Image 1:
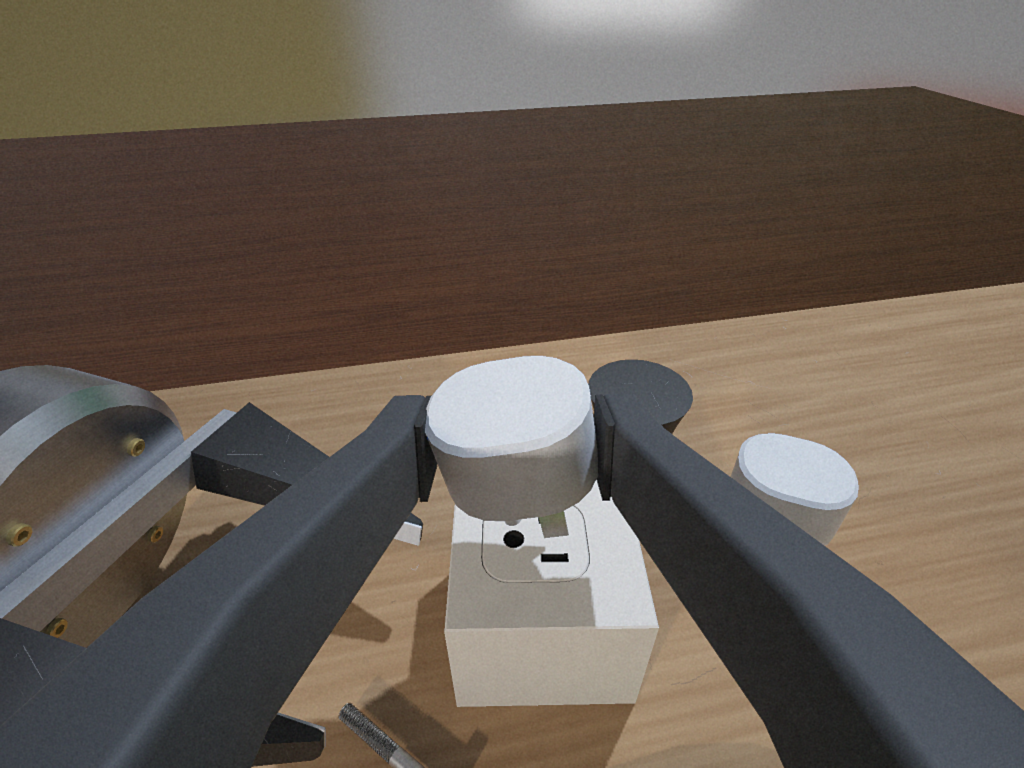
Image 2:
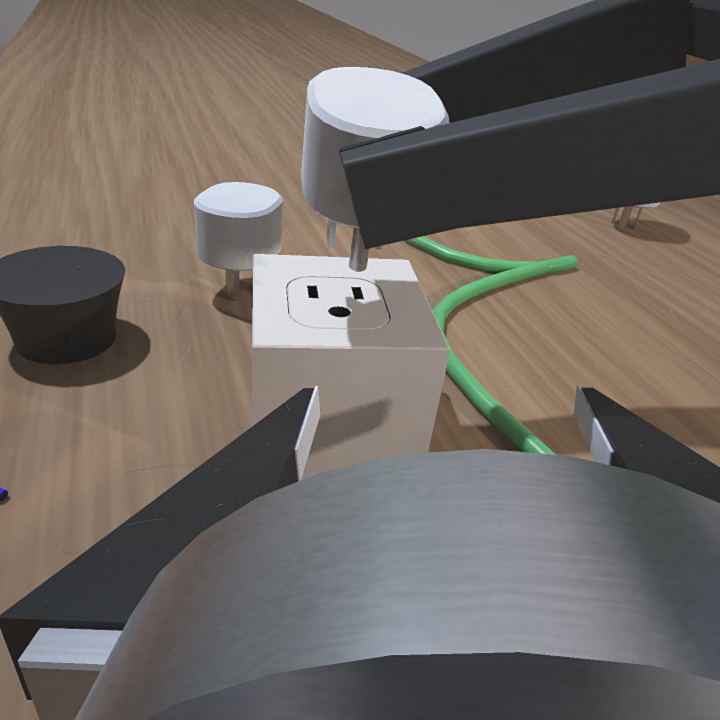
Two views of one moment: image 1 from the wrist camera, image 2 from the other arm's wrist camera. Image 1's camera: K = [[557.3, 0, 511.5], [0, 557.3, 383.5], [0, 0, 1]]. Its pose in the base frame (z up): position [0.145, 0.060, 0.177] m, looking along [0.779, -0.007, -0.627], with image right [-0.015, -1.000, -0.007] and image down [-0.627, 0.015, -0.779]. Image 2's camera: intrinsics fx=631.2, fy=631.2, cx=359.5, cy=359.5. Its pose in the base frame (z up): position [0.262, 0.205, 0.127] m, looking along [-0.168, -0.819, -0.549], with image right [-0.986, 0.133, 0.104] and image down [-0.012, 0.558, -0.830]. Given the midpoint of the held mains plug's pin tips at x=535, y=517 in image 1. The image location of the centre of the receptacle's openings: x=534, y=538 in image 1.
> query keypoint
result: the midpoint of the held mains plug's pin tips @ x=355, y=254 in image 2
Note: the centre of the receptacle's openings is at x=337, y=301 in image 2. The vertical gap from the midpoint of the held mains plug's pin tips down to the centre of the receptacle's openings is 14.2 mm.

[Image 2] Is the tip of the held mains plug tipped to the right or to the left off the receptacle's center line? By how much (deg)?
2 degrees left

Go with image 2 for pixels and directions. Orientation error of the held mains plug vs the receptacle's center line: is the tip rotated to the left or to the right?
left

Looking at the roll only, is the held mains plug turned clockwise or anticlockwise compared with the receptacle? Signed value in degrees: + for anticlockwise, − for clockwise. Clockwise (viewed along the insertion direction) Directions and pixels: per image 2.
-1

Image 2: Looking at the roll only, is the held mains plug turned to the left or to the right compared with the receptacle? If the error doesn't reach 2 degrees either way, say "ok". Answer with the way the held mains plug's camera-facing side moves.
ok

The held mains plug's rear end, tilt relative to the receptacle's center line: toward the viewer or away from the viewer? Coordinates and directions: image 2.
toward

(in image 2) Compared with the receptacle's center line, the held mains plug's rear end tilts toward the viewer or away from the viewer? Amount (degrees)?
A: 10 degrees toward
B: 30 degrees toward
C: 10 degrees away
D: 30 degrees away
A
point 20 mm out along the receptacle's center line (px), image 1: x=536, y=491
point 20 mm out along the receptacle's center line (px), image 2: x=343, y=232
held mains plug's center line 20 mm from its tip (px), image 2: x=365, y=185
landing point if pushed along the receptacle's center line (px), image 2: x=350, y=301
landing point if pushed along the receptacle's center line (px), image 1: x=534, y=549

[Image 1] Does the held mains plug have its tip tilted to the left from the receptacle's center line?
no
